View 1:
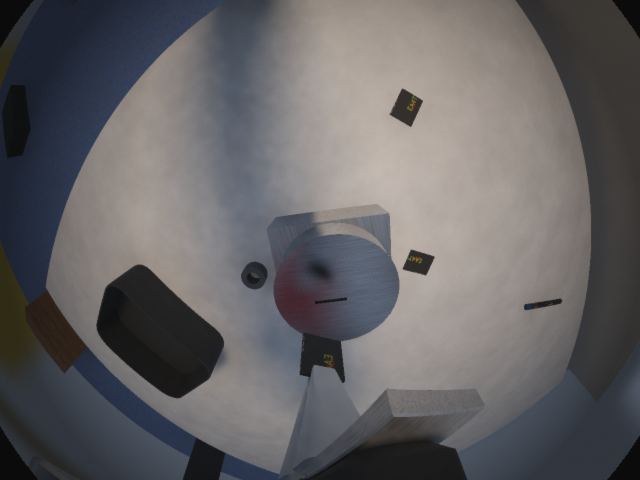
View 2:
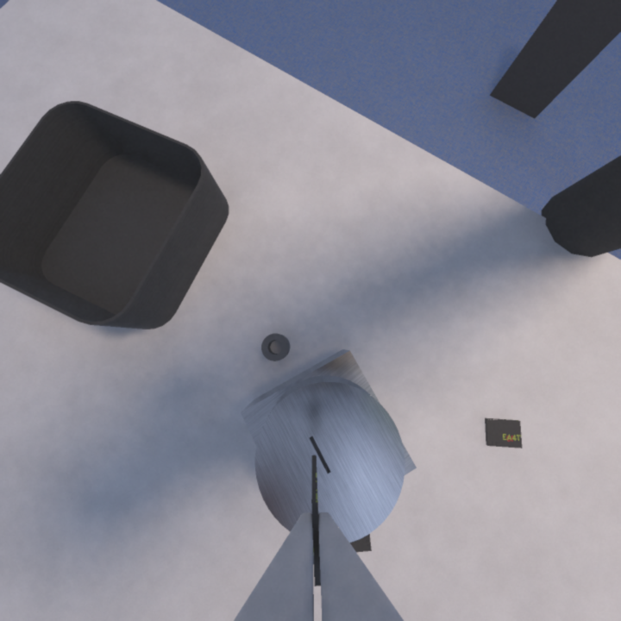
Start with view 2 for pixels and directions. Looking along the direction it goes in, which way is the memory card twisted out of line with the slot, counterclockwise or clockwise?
It's twisted 26.6° clockwise out of line.

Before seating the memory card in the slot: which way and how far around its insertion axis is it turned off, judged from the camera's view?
clockwise 26.6°

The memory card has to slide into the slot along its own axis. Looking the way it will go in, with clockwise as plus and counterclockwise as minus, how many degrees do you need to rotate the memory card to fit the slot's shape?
-26.6°

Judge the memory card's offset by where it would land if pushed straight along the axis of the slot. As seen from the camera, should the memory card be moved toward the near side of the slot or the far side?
far

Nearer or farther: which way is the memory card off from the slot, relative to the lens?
Nearer

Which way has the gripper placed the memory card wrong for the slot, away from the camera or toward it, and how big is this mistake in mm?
Toward the camera, 6.4 mm.

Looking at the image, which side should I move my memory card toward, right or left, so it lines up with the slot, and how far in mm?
Right, 3.3 mm

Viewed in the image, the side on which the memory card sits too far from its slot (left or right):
Left
